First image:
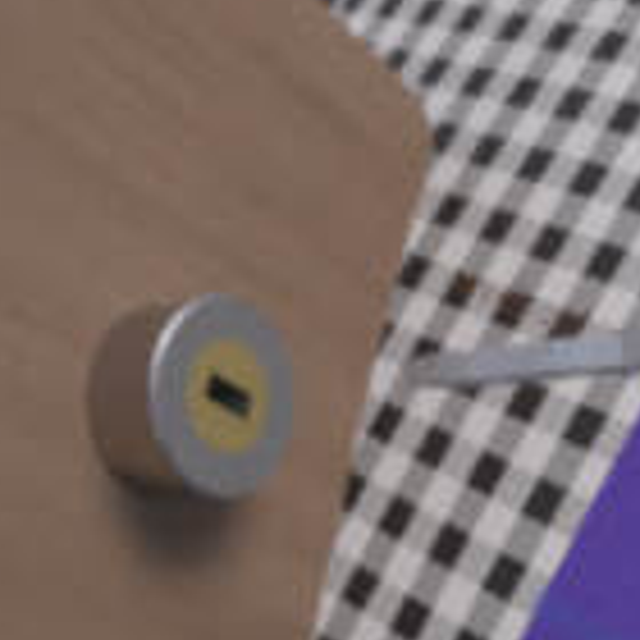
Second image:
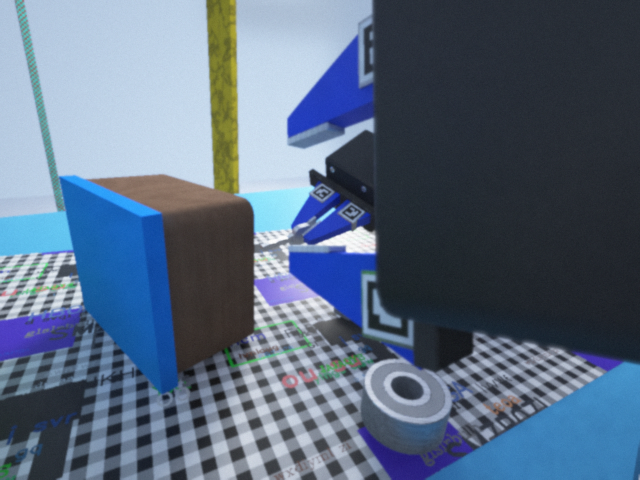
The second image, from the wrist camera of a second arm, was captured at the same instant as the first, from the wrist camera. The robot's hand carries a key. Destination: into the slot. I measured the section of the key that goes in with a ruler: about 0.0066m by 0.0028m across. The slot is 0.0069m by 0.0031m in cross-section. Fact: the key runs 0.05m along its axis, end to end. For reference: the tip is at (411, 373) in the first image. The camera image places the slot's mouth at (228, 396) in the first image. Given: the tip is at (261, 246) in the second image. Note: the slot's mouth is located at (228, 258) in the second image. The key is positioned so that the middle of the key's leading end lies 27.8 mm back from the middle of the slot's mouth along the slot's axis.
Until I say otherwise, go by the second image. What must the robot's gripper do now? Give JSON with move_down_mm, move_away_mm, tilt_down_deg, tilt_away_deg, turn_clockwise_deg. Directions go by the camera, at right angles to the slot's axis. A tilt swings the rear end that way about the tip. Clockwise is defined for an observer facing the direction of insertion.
{"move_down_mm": 1.2, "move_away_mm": 0.5, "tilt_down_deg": 0, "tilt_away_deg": -1, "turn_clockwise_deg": 19}
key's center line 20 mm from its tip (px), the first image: (584, 356)
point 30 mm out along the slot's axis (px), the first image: (436, 379)
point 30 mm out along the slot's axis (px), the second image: (264, 247)
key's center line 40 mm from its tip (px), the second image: (299, 235)
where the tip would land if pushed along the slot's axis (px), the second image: (227, 256)
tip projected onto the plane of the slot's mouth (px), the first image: (221, 390)
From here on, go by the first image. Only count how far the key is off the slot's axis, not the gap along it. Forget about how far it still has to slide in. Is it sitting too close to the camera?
Yes
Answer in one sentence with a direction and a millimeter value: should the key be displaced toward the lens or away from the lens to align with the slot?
It should be displaced 1 mm away from the lens.
